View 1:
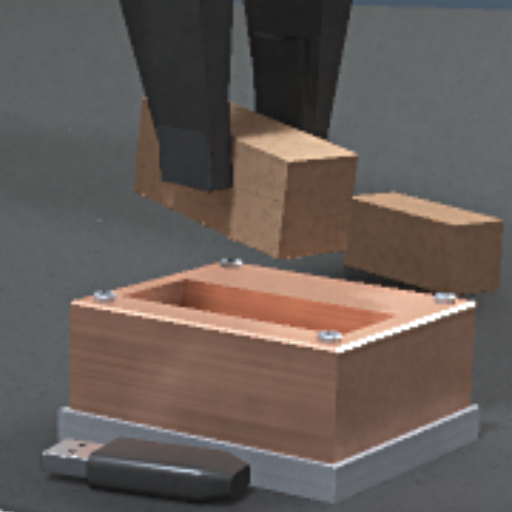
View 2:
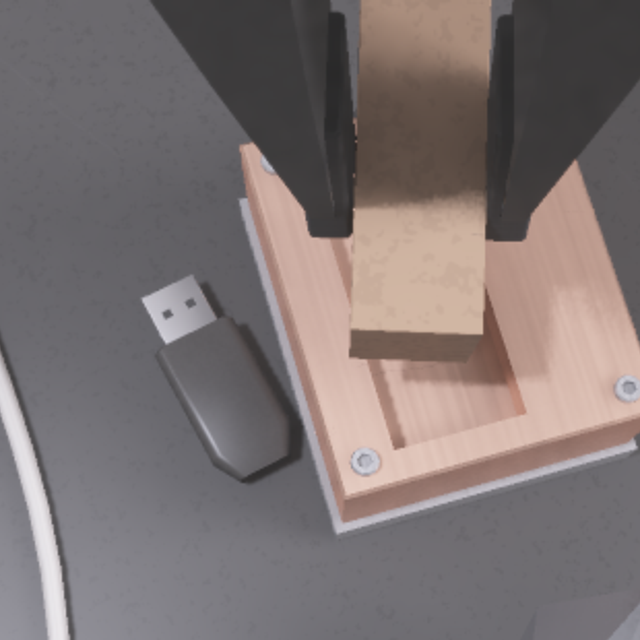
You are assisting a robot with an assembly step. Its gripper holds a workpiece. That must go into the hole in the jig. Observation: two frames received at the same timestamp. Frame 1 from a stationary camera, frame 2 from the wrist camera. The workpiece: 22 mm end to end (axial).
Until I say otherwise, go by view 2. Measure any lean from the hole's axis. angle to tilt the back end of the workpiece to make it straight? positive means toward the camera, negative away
-7.1°
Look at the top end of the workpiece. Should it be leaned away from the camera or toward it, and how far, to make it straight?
Away from the camera, 7.1 degrees
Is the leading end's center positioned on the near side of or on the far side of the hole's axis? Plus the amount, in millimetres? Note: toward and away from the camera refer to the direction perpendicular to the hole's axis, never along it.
5.9 mm to the far side
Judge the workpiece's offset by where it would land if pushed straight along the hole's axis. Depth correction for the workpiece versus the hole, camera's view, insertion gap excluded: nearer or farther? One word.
nearer
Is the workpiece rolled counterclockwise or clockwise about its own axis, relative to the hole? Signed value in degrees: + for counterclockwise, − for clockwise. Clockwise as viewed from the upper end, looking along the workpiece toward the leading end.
-17.8
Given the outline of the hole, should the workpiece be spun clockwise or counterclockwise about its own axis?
Counterclockwise
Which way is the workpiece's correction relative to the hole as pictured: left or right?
Right
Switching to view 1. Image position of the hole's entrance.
[259, 305]
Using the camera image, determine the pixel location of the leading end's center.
[237, 220]
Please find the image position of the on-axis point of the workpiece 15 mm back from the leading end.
[244, 157]
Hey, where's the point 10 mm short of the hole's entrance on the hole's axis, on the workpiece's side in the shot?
[260, 262]
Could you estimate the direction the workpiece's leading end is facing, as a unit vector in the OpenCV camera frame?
[-0.13, 0.94, 0.32]
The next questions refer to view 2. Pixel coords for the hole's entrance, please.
[414, 283]
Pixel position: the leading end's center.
[412, 205]
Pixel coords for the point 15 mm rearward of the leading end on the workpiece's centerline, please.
[418, 172]
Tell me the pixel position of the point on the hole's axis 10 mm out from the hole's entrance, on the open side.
[418, 261]
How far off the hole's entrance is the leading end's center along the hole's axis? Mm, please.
18.9 mm
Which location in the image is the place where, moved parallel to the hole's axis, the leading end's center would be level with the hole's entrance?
[404, 250]
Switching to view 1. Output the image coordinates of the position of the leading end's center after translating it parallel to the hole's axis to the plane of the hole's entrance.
[235, 301]
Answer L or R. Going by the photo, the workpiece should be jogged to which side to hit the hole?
R
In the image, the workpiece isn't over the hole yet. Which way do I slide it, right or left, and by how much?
Right, 5.4 mm
